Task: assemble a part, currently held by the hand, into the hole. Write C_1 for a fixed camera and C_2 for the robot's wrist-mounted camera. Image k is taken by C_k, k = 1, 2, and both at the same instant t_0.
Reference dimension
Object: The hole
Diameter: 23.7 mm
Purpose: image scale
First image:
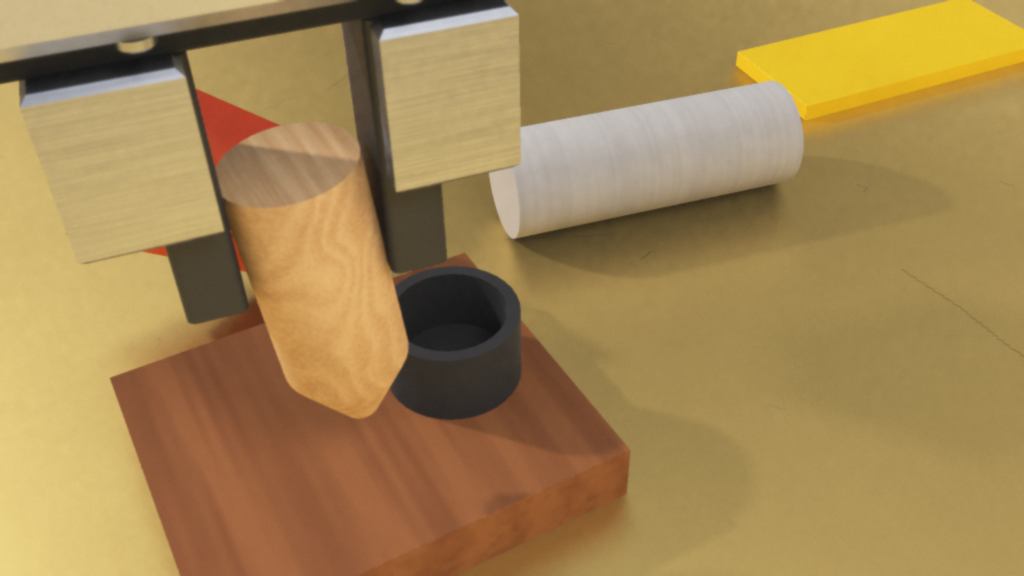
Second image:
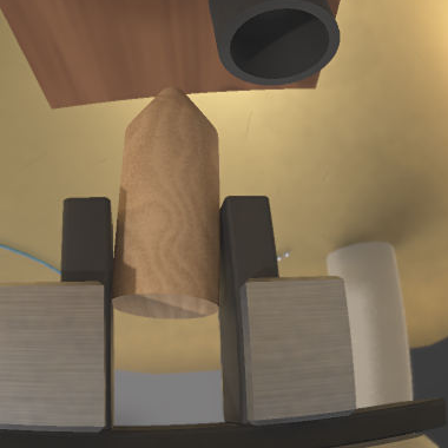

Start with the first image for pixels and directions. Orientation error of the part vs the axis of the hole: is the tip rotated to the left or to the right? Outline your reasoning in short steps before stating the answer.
Tip at [361, 405]
50 mm back along its center line: [294, 186]
If it were straight, that would be at [325, 182]
The difference has a component of 31.2 px to the left
At about 6.6 px/mm, that's 31.2 / 6.6 = 4.7 mm
Its rear end leans asin(4.7 / 50) = 5° that way, so its tip points to the right
=> Right
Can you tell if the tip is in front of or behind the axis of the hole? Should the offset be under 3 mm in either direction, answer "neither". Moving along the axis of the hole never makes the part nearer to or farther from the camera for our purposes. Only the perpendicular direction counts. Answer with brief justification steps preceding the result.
The first image: tip at [361, 405], hole at [449, 311]
The second image: tip at [172, 95], hole at [280, 46]
Let g be the gap along the axis, d the offset away from the first image's camera, and s the offset to the right in the first image
s ≈ -19.1 mm
In the first image it looks -16.1 mm out along the axis: 0.75 g + 0.66 d + 0.04 s = -16.1
In the second image it looks 4.9 mm out along the axis: 0.74 g - 0.53 d + 0.42 s = 4.9
Solving: g = 0.5 mm, d = -23.8 mm
=> In front
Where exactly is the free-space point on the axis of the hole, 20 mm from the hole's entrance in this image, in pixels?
[444, 233]
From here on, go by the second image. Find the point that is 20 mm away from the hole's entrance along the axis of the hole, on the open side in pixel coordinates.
[299, 115]
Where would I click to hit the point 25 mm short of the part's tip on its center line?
[170, 180]
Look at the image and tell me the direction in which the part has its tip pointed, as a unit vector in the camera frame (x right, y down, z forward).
[0.09, -0.94, 0.33]
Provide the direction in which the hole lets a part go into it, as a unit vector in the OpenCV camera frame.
[-0.01, -0.95, 0.31]
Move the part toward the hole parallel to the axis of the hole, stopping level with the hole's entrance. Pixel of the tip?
[172, 94]
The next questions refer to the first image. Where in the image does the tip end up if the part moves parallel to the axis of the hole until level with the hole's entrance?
[361, 406]
